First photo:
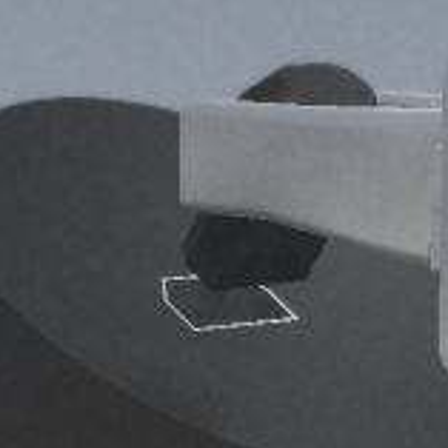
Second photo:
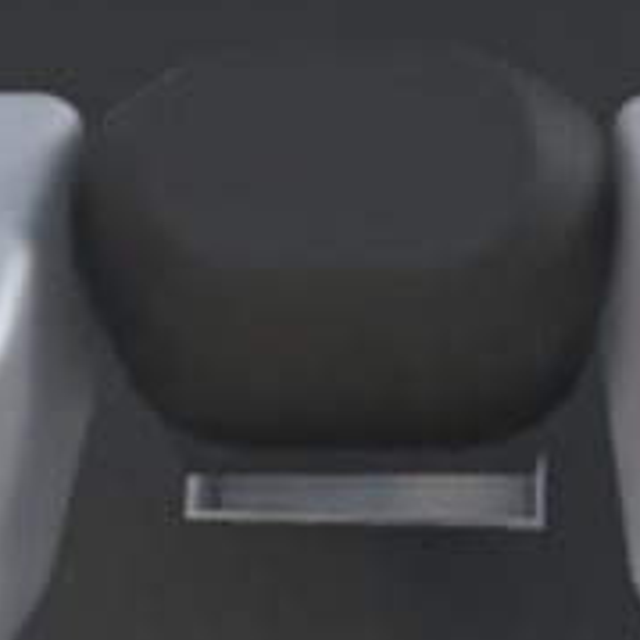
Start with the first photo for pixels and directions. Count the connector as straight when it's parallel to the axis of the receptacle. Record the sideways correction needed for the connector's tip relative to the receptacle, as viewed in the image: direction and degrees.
Right, 2°
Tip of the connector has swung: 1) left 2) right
1
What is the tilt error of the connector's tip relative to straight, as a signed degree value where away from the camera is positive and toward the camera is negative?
+2°
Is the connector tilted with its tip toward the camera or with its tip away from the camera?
It's tilted 2° with its tip away from the camera.
